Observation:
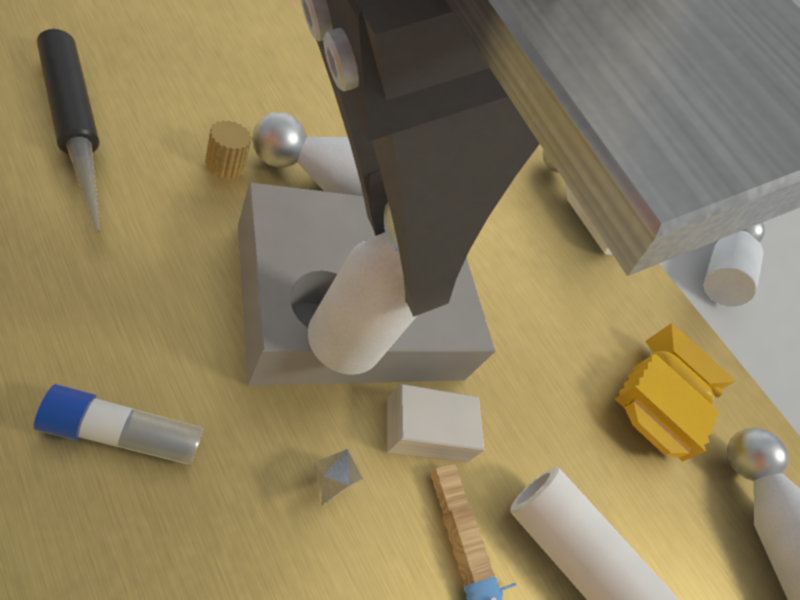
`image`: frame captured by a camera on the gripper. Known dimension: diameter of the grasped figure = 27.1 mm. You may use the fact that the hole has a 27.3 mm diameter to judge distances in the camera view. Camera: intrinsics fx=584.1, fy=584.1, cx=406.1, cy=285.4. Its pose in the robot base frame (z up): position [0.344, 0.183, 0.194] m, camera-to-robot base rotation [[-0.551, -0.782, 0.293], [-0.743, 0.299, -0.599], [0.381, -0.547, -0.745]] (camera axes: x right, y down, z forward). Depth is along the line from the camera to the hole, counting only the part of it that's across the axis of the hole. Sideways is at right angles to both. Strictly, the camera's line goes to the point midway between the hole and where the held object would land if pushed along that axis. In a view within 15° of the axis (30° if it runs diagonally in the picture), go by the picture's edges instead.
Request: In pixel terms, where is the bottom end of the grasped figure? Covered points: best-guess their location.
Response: (345, 338)
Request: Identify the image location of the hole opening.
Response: (328, 302)
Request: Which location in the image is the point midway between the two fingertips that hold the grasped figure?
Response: (406, 261)
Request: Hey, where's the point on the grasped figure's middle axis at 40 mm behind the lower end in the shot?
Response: (391, 275)
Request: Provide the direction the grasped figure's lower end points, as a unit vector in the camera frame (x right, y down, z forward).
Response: [-0.41, 0.53, 0.74]
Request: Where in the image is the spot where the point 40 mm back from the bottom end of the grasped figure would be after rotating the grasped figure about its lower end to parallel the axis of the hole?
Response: (387, 272)
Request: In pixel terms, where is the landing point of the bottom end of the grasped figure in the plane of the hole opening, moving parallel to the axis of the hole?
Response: (345, 339)
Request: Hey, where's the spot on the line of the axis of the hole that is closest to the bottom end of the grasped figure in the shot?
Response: (328, 301)
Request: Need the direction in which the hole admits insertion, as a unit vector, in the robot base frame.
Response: [0.00, 0.00, -1.00]
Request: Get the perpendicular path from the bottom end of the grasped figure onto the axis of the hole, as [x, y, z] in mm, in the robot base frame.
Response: [15.2, -2.4, 0.0]
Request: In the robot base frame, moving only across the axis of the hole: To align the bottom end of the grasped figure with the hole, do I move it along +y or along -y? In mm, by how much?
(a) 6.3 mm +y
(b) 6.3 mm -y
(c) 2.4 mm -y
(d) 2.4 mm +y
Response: c
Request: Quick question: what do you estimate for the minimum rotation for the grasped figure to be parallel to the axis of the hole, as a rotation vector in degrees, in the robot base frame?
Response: [-1, 1, 0]
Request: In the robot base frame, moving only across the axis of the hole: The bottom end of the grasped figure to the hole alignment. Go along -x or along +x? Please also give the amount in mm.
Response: +x, 15.2 mm
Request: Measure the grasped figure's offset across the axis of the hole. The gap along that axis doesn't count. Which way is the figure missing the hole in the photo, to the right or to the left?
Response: It's missing it to the right.
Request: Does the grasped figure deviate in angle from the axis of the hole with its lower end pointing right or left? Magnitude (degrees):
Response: Left, 2°
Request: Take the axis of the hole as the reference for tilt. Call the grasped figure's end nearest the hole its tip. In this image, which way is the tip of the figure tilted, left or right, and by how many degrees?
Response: Left, 2 degrees
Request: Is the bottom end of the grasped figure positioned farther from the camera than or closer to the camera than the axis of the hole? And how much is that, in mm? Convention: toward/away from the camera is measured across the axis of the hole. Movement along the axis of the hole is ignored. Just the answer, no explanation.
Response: Closer, 10.1 mm
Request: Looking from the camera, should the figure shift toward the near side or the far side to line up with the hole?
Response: Far side
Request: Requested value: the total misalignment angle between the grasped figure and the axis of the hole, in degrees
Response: 2°
